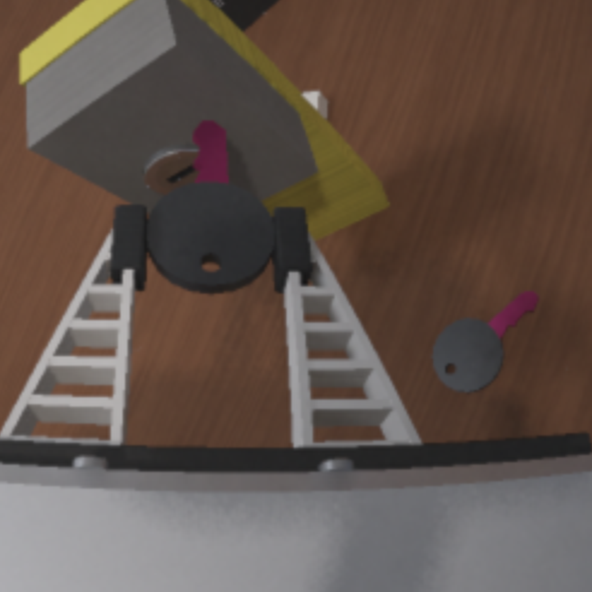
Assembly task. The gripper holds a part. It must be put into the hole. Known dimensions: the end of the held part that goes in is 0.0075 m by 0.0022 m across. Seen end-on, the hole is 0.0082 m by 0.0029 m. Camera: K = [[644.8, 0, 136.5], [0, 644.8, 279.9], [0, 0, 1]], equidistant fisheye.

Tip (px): (207, 123)
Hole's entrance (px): (182, 174)
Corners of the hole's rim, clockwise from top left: (165, 179), (191, 164), (198, 169), (172, 183)
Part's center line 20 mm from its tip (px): (209, 192)
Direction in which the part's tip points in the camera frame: [0.05, -0.84, 0.54]
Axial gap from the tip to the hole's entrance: 1.5 mm
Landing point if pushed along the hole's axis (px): (206, 118)
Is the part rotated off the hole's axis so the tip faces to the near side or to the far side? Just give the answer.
Far side
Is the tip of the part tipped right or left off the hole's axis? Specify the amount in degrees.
9 degrees right
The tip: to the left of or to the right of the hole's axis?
Right
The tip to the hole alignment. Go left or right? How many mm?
8.4 mm left
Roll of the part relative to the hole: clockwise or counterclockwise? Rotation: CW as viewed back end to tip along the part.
Clockwise
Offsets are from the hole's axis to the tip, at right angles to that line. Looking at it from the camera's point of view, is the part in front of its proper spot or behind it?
front
